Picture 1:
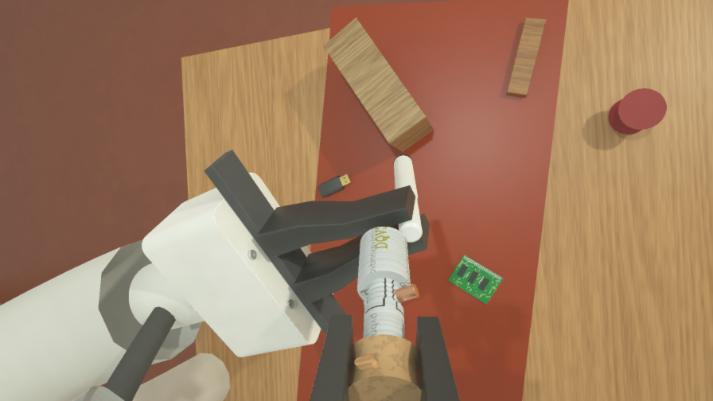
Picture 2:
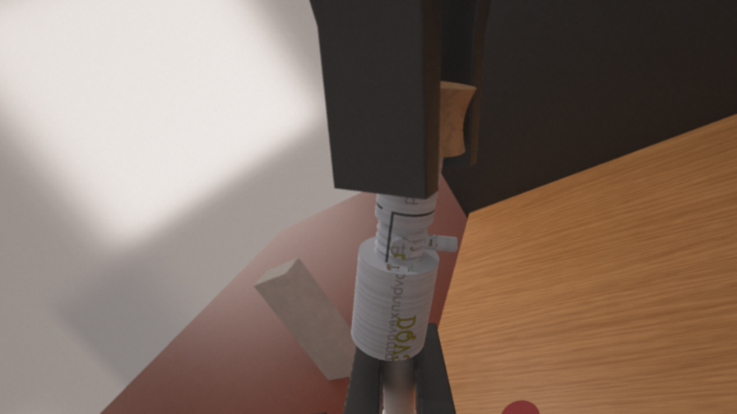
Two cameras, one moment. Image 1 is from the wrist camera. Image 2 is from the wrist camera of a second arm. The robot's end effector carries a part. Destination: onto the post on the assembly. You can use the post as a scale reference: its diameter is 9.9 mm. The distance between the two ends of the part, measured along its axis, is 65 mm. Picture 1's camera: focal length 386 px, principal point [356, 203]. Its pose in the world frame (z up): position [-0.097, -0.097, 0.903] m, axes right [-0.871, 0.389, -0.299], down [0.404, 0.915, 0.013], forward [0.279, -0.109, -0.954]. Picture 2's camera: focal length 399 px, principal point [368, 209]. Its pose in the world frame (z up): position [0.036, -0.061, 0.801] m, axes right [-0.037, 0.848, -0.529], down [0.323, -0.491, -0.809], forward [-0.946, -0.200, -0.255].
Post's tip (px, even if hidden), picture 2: [398, 323]
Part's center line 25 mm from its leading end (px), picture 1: [383, 289]
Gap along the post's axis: 4 mm
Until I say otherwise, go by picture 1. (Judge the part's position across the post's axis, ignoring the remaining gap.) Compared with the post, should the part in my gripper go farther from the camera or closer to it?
It should go closer to the camera.
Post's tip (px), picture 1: [410, 234]
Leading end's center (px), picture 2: [387, 334]
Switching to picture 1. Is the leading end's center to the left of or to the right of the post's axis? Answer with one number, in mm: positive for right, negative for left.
-12
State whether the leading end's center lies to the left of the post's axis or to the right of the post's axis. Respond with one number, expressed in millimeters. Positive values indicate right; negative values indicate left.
-12
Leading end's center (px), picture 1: [383, 244]
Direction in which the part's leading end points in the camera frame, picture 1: [0.05, -0.59, 0.81]
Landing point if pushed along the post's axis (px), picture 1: [383, 238]
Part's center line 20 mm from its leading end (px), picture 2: [396, 270]
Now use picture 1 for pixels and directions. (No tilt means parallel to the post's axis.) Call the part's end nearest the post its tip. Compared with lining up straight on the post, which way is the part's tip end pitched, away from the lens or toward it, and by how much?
Toward the lens, 8°
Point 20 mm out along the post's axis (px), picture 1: [413, 262]
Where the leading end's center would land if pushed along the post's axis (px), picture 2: [388, 347]
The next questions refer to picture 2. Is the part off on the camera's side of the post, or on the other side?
the camera's side
